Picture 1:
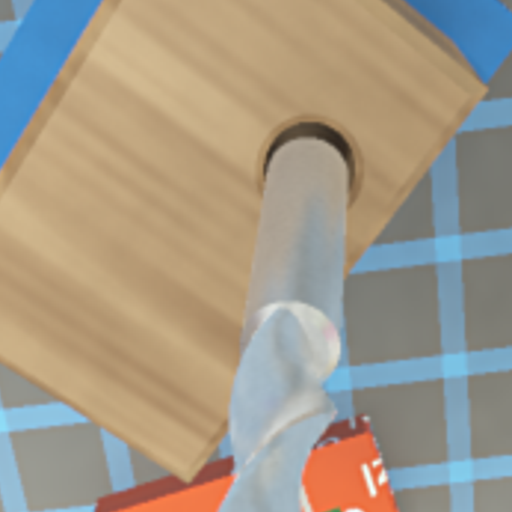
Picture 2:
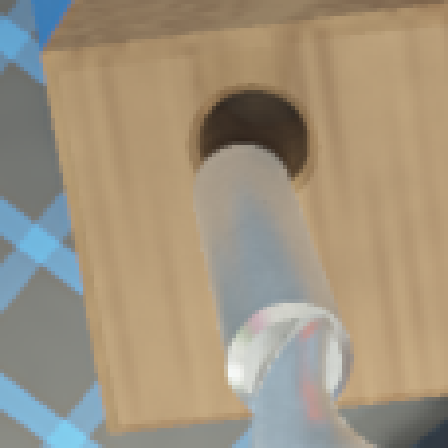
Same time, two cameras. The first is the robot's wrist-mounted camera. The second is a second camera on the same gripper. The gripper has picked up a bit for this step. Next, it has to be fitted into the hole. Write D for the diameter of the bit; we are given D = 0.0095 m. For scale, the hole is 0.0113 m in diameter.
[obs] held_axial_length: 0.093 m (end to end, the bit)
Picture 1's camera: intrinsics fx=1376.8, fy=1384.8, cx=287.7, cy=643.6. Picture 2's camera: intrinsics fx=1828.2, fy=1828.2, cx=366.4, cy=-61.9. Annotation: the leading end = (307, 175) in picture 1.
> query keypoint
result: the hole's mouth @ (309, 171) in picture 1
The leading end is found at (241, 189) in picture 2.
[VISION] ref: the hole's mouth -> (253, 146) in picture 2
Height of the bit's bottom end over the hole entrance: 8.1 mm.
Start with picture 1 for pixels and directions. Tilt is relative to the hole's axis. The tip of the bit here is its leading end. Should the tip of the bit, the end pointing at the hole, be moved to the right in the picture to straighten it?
No
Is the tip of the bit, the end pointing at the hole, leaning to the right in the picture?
Yes
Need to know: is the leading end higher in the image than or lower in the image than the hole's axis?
Higher
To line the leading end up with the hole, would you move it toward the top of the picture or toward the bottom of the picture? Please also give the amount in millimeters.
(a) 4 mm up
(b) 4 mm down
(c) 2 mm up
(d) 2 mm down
d
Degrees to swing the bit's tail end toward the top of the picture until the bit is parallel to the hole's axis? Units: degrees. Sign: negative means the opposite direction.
8
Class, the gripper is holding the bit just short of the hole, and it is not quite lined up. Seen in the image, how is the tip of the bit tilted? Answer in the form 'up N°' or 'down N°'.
up 8°
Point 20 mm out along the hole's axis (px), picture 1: (317, 217)
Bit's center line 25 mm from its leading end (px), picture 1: (297, 271)
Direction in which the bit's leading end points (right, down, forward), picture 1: [0.05, -0.65, 0.76]
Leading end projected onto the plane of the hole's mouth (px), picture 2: (246, 160)
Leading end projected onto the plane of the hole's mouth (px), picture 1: (305, 158)
